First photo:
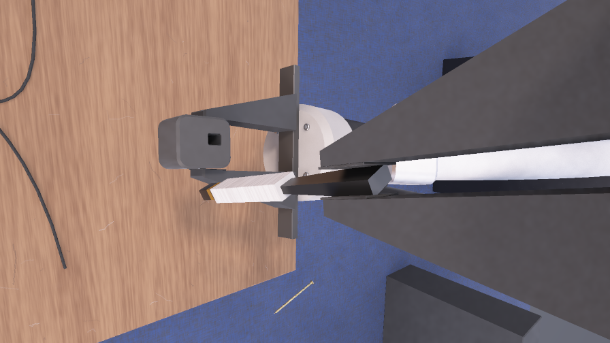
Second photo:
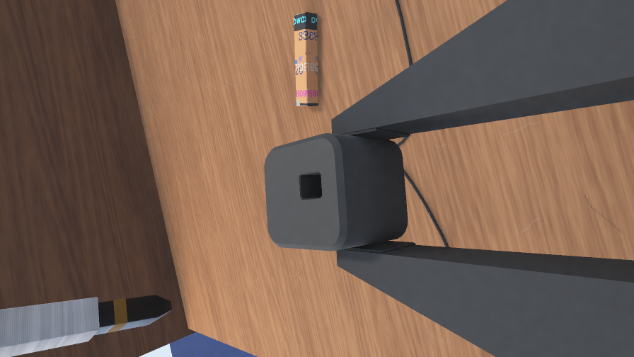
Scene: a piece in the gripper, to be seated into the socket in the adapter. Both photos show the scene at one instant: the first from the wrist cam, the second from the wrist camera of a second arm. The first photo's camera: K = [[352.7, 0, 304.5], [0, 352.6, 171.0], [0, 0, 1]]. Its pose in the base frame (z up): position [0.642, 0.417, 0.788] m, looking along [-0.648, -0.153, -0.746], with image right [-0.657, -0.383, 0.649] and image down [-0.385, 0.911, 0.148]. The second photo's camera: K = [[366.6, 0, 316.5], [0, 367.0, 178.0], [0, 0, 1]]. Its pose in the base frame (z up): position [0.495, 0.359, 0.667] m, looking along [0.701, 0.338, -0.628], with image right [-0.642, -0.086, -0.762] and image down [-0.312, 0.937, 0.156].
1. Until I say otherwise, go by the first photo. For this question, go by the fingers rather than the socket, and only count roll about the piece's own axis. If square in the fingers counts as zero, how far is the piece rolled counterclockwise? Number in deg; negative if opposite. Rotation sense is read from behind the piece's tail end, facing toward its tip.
26
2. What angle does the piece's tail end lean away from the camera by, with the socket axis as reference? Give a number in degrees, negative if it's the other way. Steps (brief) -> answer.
If it were straight, the piece would be seen about 28° from end-on
It's seen about 29° from end-on
Its tail end leans 29 - 28 = 1° away from the camera, so its tip points toward the camera
=> 1
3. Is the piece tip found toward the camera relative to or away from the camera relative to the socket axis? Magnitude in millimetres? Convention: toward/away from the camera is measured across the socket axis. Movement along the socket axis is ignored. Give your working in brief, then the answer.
The first photo: tip at (202, 192), socket at (214, 139)
The second photo: tip at (169, 307), socket at (310, 185)
Let g be the gap along the axis, d the offset away from the first photo's camera, and s the offset downward in the first photo
s ≈ 25.3 mm
In the first photo it looks -8.7 mm out along the axis: 0.5 g + 0.86 d - 0.11 s = -8.7
In the second photo it looks 33.3 mm out along the axis: 0.76 g - 0.65 d - 0.07 s = 33.3
Solving: g = 26.9 mm, d = -22.5 mm
=> 22.5 mm toward
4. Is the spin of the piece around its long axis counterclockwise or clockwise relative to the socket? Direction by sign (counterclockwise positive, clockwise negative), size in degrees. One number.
26
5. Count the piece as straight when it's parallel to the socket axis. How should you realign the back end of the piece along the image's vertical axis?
Tilt it down
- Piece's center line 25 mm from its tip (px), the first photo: (235, 189)
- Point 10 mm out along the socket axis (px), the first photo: (224, 137)
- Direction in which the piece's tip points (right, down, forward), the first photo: [-0.71, 0.08, 0.70]
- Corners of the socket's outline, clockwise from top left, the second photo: (299, 175), (319, 171), (321, 197), (301, 199)
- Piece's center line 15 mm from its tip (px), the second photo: (95, 319)
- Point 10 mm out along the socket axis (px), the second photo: (276, 186)
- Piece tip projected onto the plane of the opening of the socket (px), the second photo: (266, 284)
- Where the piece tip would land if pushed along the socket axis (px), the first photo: (176, 189)
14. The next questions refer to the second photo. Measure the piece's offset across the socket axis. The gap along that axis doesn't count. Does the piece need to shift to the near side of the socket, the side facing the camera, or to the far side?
near
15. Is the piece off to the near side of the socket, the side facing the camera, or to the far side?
far
